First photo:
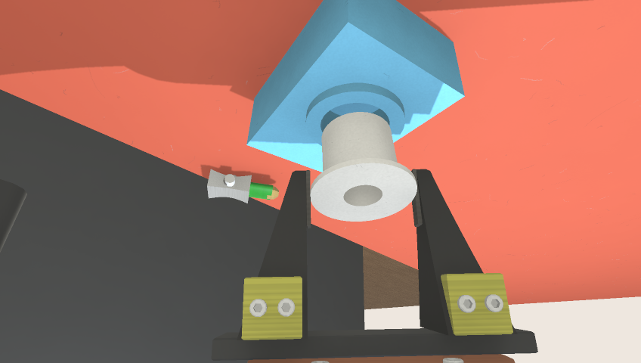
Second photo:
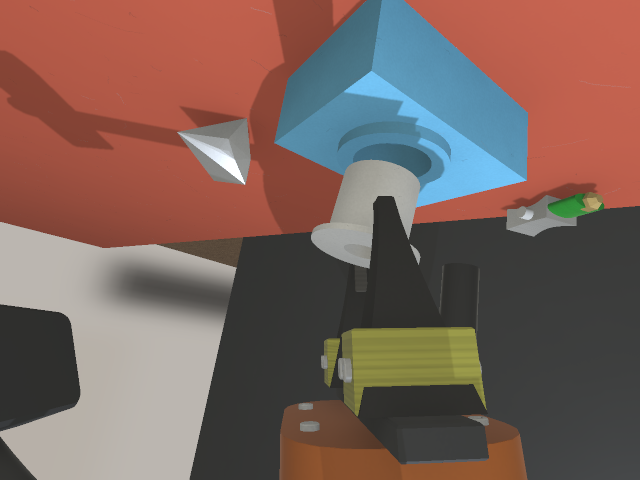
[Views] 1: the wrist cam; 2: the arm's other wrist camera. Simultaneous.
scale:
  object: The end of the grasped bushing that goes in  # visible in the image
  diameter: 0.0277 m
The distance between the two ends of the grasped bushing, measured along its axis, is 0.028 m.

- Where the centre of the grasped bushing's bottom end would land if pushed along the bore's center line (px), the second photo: [384, 162]
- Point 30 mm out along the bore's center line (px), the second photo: [381, 241]
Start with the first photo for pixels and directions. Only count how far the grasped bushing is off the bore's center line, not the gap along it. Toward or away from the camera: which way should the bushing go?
Away from the camera
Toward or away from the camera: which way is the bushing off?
Toward the camera
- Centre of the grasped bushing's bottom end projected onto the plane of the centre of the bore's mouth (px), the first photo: [355, 122]
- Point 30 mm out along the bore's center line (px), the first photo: [355, 190]
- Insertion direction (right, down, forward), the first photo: [0.04, -0.89, 0.46]
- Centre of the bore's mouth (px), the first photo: [354, 126]
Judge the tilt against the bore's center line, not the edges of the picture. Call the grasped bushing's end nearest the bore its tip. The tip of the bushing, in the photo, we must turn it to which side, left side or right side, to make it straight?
right
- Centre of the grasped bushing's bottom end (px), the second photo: [381, 181]
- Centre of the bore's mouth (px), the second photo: [391, 163]
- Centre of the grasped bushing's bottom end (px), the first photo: [356, 137]
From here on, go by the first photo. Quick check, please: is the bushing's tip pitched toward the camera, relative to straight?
No
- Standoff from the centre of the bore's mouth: 7.9 mm
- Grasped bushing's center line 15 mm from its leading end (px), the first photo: [359, 167]
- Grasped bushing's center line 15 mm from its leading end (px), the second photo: [372, 218]
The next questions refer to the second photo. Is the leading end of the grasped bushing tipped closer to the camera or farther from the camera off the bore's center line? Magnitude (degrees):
4.7° farther
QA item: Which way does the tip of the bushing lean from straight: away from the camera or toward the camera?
The tip leans 4.7° away from the camera.
